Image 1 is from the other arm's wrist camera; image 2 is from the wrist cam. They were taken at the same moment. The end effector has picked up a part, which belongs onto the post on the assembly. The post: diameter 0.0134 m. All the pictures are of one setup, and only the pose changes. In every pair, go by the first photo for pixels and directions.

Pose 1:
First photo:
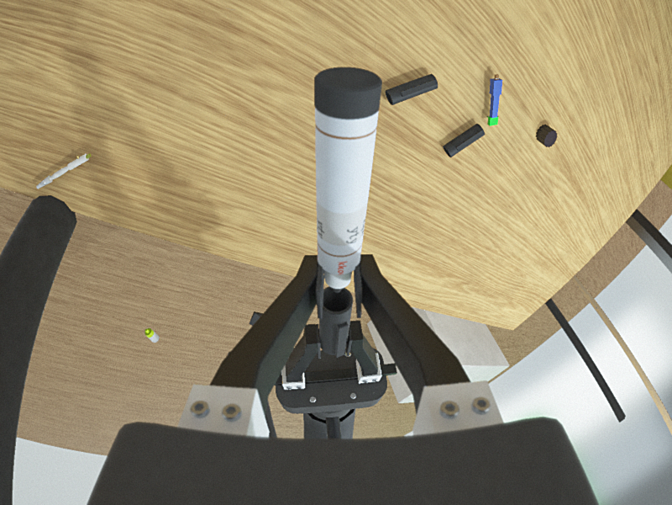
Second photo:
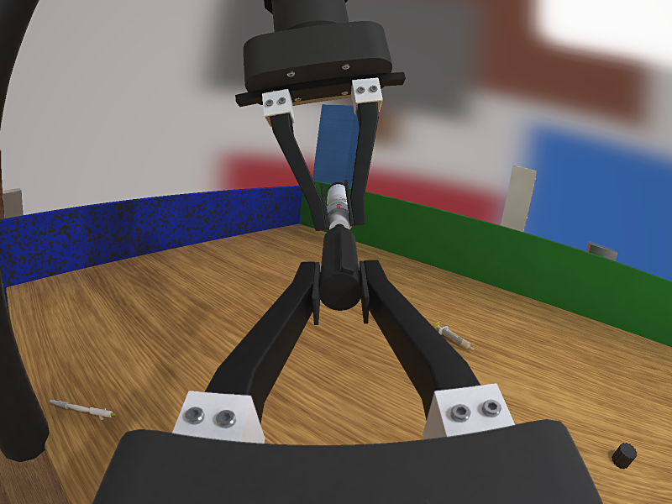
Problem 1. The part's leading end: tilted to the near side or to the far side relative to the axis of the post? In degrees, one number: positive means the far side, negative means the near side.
0
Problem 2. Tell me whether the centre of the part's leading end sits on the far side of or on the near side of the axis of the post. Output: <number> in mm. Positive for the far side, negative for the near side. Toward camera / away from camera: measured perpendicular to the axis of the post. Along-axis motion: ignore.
0.0
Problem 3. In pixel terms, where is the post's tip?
(337, 289)
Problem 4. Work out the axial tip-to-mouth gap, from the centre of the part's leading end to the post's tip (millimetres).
9.5 mm

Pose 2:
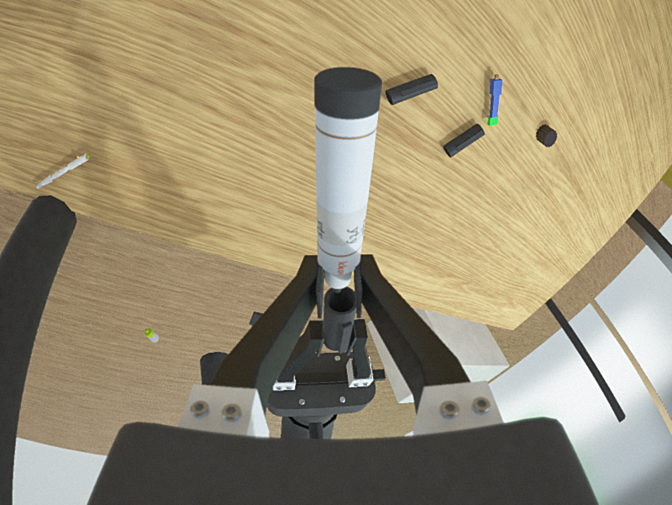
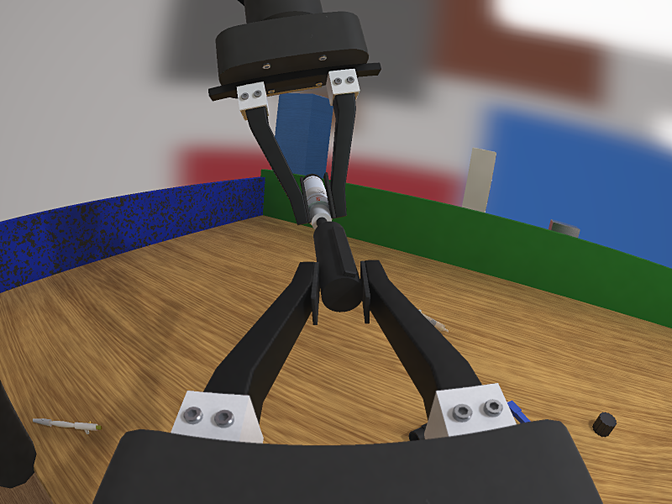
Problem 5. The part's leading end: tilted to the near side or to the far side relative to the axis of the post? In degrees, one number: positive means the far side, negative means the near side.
-3
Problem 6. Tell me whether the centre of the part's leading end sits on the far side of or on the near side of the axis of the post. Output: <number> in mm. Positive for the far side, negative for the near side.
0.6
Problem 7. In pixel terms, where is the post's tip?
(337, 289)
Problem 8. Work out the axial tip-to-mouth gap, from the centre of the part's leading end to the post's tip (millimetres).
10.4 mm

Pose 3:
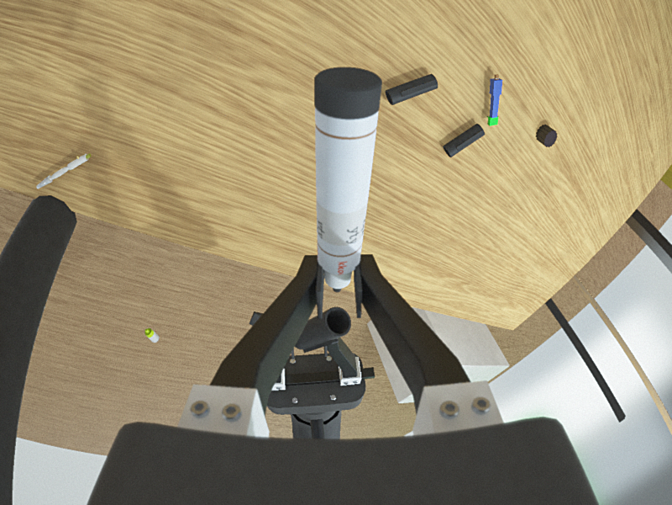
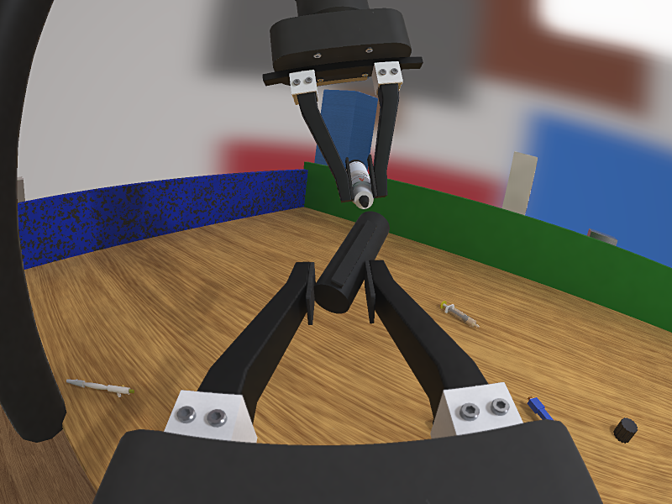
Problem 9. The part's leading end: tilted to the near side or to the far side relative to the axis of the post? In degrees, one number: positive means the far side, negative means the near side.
-12
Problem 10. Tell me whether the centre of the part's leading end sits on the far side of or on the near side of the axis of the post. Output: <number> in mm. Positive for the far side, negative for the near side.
0.2
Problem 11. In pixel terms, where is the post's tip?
(337, 289)
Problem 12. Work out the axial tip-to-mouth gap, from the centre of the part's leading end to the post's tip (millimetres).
33.4 mm

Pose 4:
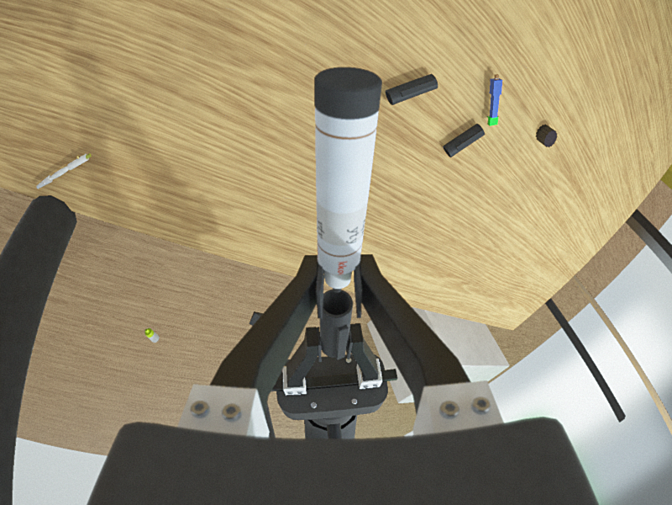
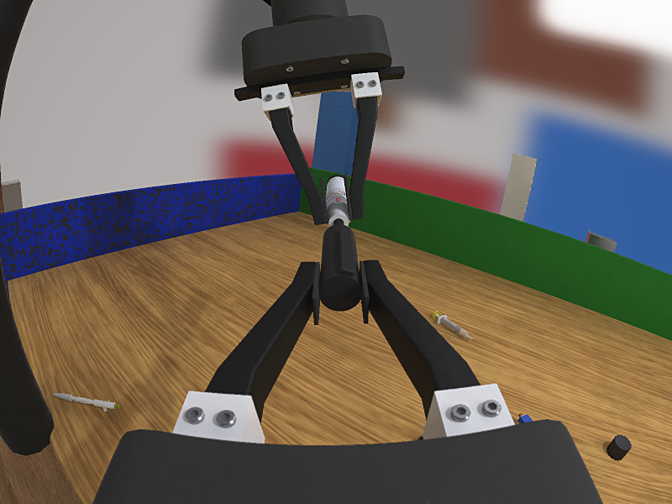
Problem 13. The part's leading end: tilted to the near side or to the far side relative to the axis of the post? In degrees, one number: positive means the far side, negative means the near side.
0
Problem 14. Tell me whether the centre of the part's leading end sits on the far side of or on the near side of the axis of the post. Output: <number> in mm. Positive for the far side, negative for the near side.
0.0
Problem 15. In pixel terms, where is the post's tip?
(337, 289)
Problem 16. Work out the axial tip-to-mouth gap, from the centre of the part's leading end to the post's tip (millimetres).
12.8 mm

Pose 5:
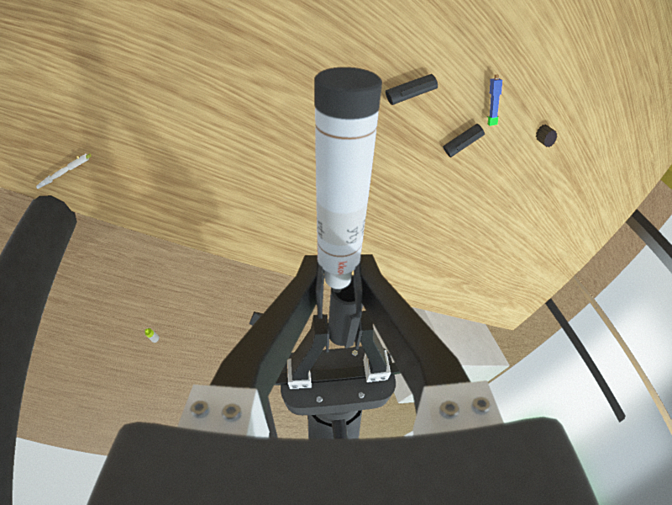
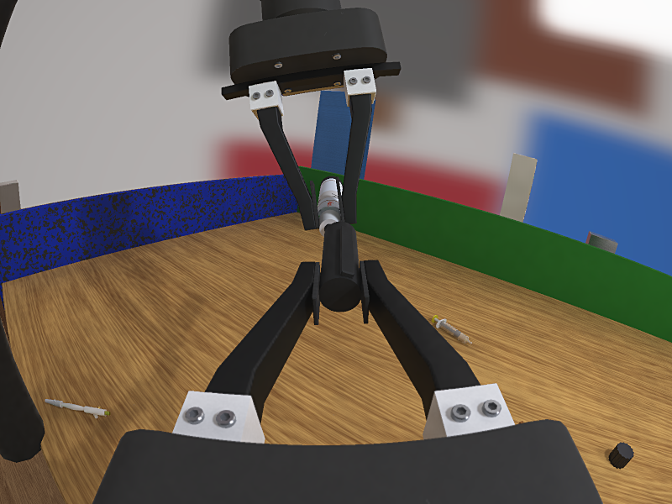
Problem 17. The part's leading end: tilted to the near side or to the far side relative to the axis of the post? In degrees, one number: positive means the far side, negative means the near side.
-3
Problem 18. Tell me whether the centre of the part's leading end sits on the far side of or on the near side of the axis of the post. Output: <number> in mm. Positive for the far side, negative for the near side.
0.9
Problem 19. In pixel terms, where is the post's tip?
(337, 289)
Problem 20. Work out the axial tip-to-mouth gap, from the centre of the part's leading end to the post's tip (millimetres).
0.6 mm
